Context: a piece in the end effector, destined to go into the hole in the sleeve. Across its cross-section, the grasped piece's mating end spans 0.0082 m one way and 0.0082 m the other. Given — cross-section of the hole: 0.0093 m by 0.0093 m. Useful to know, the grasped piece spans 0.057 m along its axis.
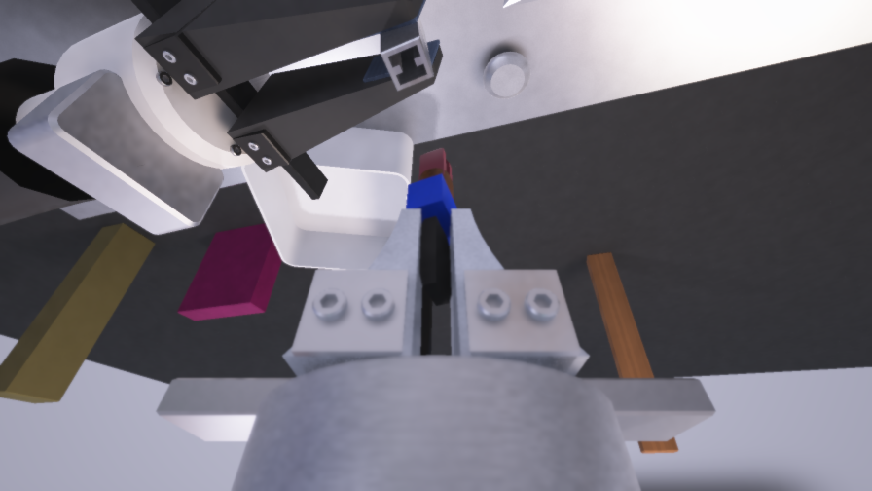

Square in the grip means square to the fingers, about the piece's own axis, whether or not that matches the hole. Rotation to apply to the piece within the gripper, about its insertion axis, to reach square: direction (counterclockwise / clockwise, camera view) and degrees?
clockwise, 21°

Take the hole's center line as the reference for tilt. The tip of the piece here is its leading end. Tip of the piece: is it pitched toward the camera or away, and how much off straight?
Away, 6°

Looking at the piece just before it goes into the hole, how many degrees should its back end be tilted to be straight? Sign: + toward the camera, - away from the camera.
-6°

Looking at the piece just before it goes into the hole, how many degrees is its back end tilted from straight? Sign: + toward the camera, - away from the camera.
+6°

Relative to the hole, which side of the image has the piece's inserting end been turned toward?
Right

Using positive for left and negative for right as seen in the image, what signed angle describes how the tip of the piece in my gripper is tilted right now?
-6°

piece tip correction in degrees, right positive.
-6

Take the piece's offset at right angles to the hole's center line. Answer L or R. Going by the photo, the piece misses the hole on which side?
R

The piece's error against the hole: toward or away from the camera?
Away

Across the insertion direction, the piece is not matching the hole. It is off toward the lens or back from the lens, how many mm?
Back from the lens, 26.1 mm.

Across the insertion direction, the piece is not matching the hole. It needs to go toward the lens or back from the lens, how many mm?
Toward the lens, 26.1 mm.
